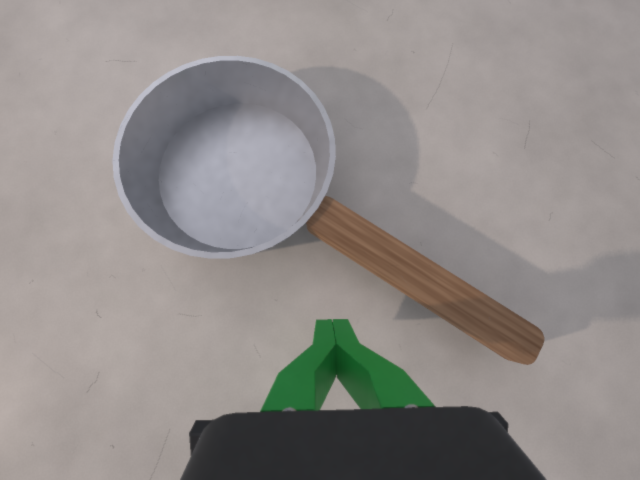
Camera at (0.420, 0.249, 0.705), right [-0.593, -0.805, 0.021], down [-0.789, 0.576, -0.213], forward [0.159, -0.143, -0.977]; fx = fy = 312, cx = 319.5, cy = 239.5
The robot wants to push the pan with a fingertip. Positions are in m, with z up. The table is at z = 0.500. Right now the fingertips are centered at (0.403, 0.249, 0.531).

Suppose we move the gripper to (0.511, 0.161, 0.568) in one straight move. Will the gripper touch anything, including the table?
No.

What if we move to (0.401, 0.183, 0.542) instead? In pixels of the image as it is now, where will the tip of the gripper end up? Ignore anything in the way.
(433, 261)

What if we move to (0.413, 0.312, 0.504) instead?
(233, 381)

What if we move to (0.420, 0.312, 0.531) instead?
(214, 381)

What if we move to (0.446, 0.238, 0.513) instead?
(302, 261)

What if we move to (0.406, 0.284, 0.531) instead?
(274, 370)
